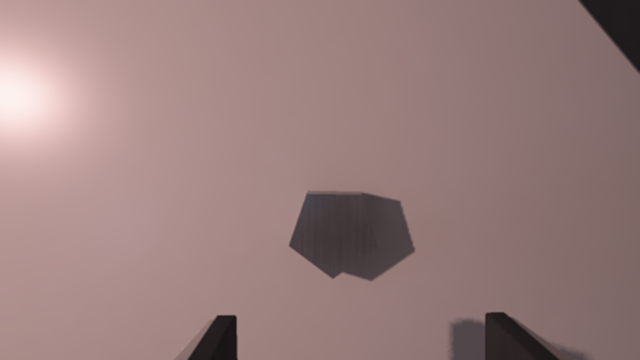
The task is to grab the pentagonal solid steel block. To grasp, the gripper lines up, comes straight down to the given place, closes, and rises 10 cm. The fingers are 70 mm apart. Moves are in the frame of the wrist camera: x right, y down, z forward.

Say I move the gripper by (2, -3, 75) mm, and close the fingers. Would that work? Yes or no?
No

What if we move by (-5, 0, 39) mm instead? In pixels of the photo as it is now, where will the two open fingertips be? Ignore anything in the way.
(242, 312) and (432, 310)

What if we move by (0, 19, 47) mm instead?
(259, 355) and (441, 354)

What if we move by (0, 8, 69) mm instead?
(265, 312) and (428, 311)

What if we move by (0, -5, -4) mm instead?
(235, 337) and (488, 334)

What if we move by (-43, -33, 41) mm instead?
(140, 224) and (328, 221)

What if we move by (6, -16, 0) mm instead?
(258, 296) and (505, 293)
